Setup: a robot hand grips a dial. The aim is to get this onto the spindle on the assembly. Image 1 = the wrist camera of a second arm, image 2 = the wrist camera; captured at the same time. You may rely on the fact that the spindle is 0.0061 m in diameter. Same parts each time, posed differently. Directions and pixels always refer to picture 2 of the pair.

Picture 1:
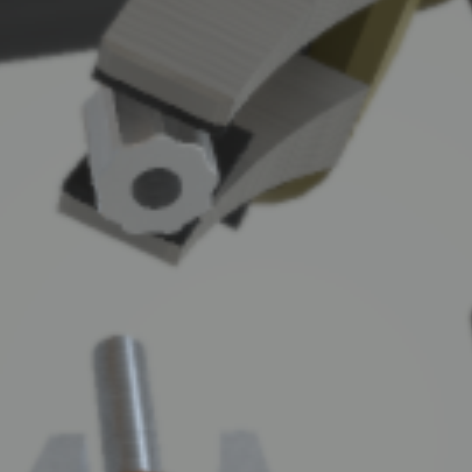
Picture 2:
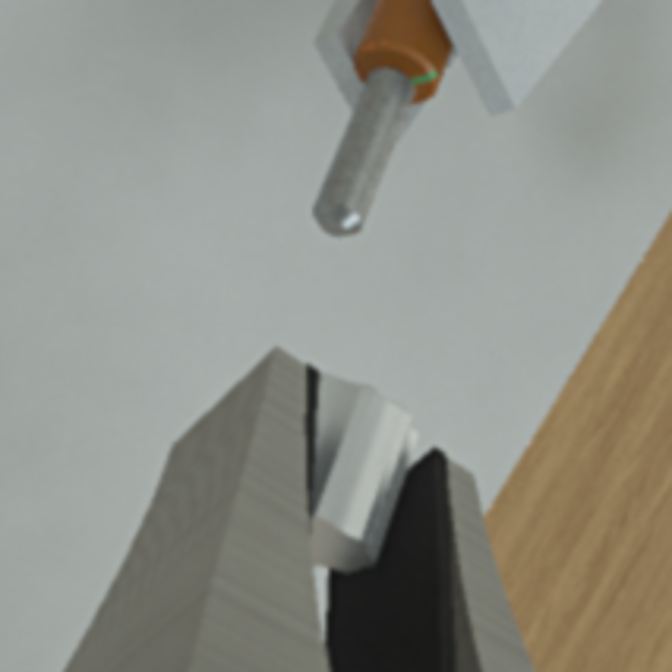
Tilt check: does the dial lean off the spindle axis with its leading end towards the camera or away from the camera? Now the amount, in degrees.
2° towards
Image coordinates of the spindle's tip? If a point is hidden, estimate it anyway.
(333, 228)

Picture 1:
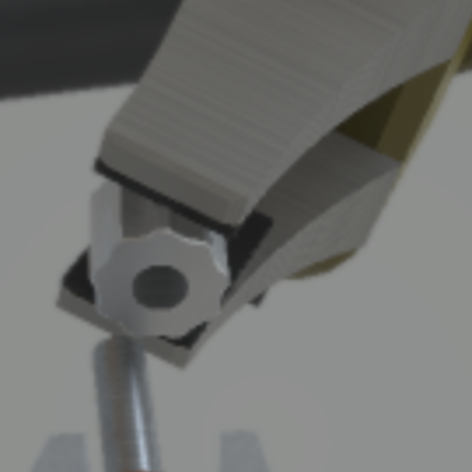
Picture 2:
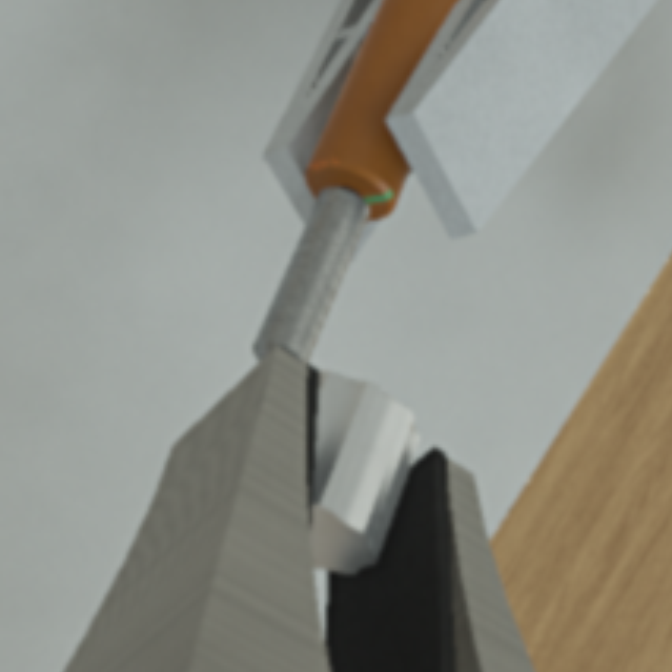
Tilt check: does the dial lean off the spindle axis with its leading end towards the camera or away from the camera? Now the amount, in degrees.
5° away
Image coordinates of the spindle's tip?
(274, 368)

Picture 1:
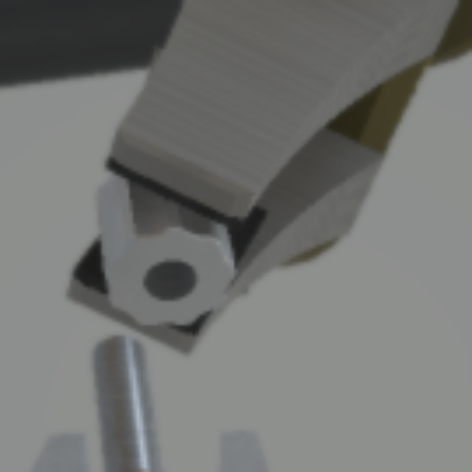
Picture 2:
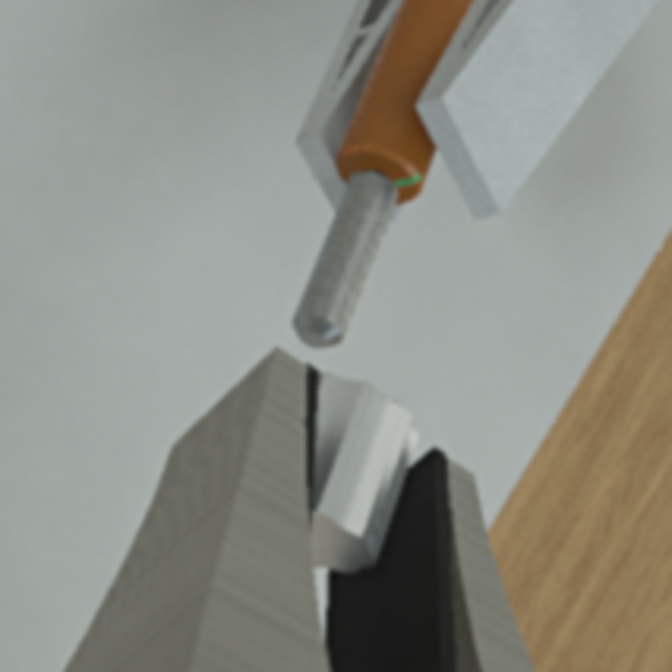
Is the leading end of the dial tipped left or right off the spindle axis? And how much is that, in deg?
0°
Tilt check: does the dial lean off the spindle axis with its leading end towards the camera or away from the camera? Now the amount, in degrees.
0°
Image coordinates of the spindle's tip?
(313, 340)

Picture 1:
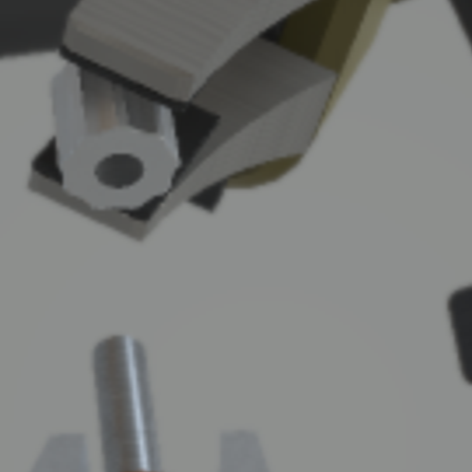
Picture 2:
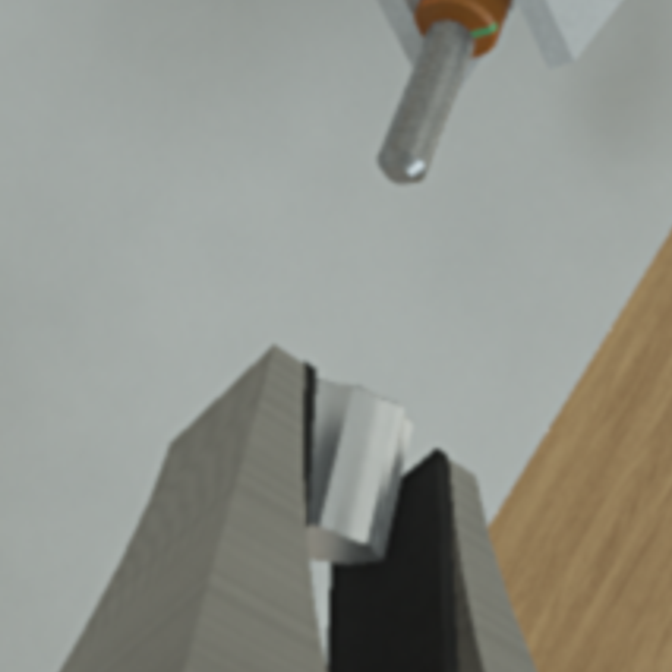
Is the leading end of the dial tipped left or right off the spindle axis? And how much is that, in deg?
7° left
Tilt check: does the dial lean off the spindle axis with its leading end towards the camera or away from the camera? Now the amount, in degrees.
7° towards
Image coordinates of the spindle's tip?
(397, 175)
